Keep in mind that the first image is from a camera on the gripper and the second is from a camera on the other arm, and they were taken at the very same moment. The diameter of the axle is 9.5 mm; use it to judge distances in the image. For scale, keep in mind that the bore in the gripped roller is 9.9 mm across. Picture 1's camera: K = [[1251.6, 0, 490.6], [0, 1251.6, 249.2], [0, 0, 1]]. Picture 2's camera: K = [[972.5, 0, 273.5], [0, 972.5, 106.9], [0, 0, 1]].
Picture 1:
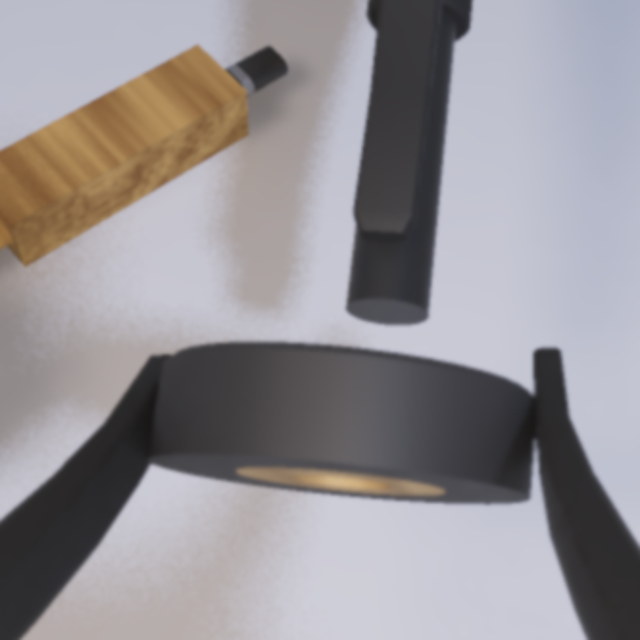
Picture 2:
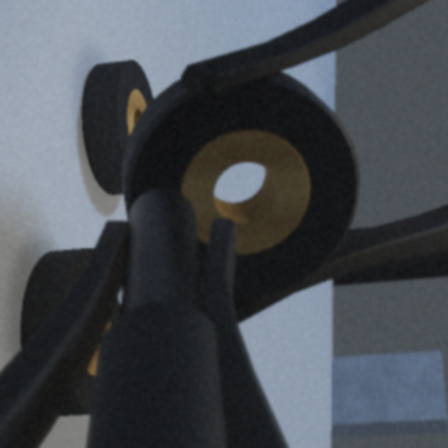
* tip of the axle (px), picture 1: [387, 312]
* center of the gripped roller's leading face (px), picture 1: [353, 380]
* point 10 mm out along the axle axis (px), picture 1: [378, 399]
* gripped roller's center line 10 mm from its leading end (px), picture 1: [341, 481]
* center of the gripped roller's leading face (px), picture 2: [245, 193]
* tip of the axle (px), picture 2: [162, 220]
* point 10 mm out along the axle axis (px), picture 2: [162, 195]
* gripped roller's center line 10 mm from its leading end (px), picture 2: [235, 173]
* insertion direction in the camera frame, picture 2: [0.11, 0.26, -0.96]
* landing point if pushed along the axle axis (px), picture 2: [252, 221]
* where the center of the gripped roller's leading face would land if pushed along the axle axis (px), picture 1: [366, 272]
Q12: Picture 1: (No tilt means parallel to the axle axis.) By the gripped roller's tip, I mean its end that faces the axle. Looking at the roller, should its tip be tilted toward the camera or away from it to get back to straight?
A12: away
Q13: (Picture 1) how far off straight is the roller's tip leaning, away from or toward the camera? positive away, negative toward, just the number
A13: -6°
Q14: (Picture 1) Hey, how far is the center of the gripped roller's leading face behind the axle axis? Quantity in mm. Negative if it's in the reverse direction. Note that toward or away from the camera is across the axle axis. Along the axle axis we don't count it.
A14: -12.4
